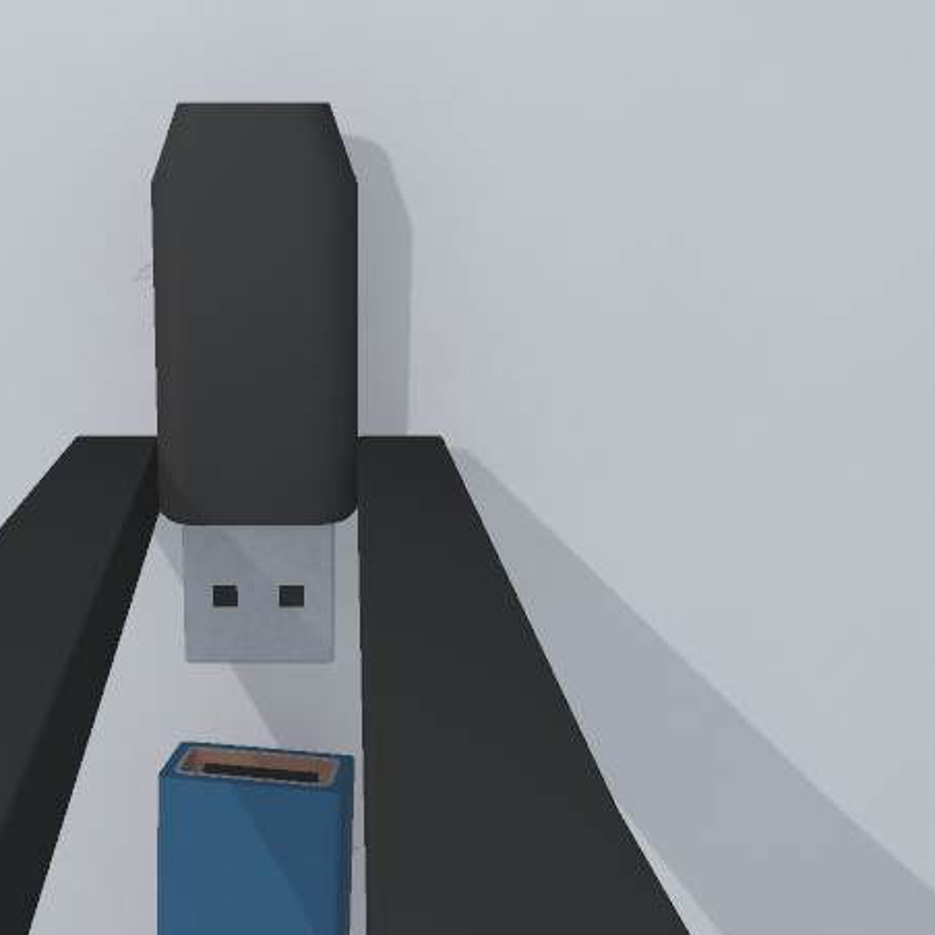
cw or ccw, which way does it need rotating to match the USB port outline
cw

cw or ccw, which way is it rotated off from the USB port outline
ccw

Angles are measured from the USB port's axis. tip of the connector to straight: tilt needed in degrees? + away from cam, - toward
-2°

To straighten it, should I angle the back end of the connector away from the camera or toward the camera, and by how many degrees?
Away from the camera, 2 degrees

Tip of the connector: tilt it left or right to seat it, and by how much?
Left by 2°

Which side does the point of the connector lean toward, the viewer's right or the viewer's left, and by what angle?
The viewer's right, 2°
